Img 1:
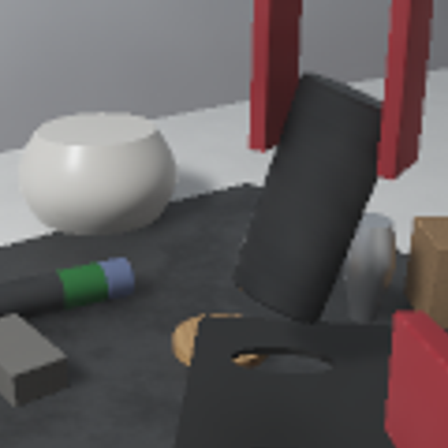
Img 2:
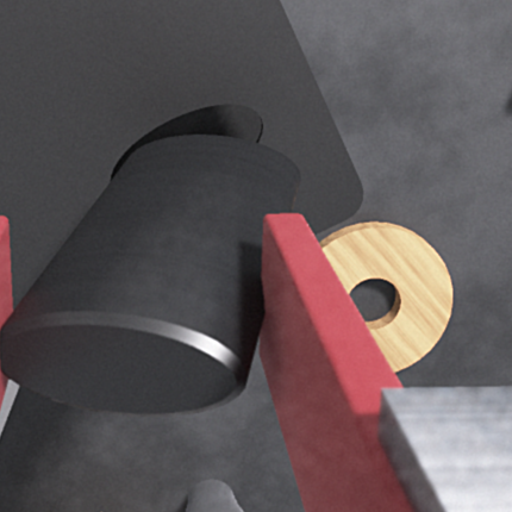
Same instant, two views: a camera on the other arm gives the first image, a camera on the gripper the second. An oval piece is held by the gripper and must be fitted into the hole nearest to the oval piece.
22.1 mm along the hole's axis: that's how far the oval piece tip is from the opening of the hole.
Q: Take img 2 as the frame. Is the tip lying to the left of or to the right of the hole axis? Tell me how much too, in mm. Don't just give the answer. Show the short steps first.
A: Tip at [213, 170], hole at [186, 155]
Gap along the axis ≈ 22.1 mm
Pushed straight in, it lands at [205, 145]
Its miss has a component of 18.8 px to the right
Scale that way ≈ 4.78 px/mm
Offset = 18.8 / 4.78 = 3.9 mm
So: Right, 3.9 mm
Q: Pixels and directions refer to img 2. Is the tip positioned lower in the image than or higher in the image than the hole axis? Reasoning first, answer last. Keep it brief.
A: Tip at [213, 170], hole at [186, 155]
Gap along the axis ≈ 22.1 mm
Pushed straight in, it lands at [205, 145]
Its miss has a component of 9.3 px toward the top of the picture
Scale that way ≈ 4.7 px/mm
Offset = 9.3 / 4.7 = 2.0 mm
So: Higher
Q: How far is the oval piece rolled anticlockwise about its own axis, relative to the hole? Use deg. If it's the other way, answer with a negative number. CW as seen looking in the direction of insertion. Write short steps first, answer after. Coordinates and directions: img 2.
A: Across its tip, its midline runs from [135, 165] to [292, 175]
Matched to the hole, that would run from [144, 198] to [285, 140]
So it's rolled about 26° clockwise
So: -26
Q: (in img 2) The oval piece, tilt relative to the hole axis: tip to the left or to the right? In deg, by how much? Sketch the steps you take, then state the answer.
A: Tip at [213, 170]
50 mm back along its center line: [153, 289]
If it were straight, that would be at [240, 254]
The difference has a component of 85.8 px to the left
At about 7.08 px/mm, that's 85.8 / 7.08 = 12.1 mm
Its rear end leans asin(12.1 / 50) = 14° that way, so its tip points to the right
So: Right, 14°
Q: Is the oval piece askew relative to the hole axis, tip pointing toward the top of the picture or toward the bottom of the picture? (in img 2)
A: Up
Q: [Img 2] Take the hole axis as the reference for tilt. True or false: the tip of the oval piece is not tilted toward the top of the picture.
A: False
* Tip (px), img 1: [273, 300]
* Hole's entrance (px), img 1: [283, 360]
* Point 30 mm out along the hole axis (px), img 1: [289, 279]
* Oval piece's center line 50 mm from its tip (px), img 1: [327, 160]
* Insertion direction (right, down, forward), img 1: [-0.01, 0.87, 0.50]
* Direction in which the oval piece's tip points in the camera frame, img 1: [-0.27, 0.82, 0.51]
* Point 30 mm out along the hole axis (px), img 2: [194, 191]
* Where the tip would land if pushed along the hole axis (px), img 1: [269, 359]
